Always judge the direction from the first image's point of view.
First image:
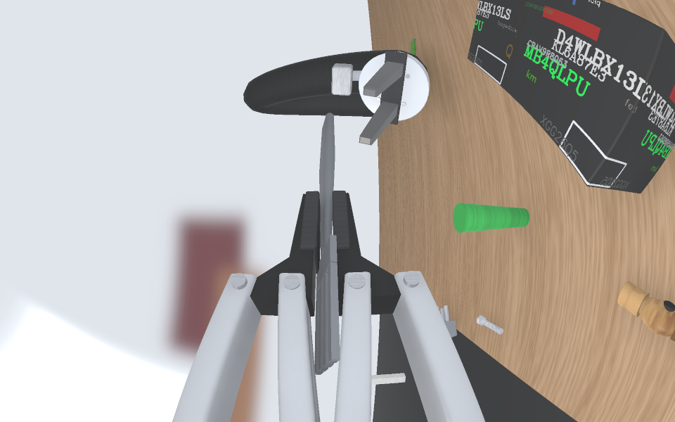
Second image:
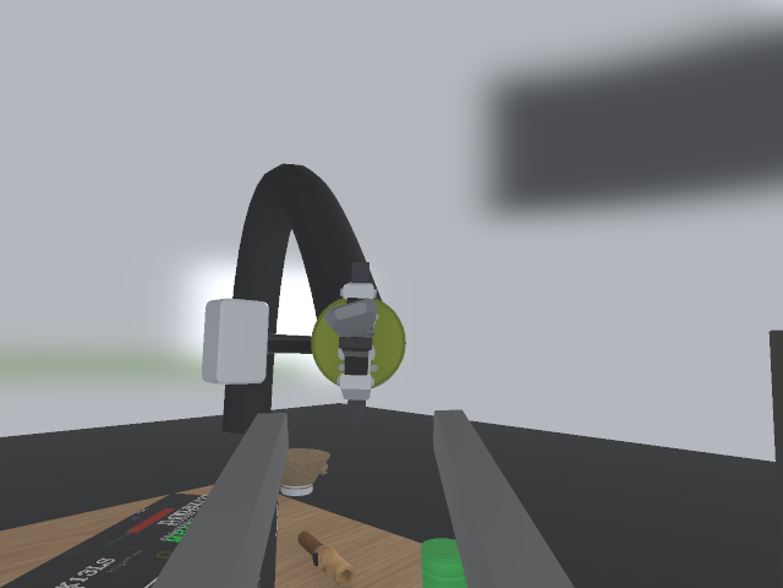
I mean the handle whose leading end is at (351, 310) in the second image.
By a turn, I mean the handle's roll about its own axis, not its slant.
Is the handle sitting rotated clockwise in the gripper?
yes

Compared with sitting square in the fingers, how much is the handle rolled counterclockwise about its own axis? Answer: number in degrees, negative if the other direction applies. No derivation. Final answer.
-16
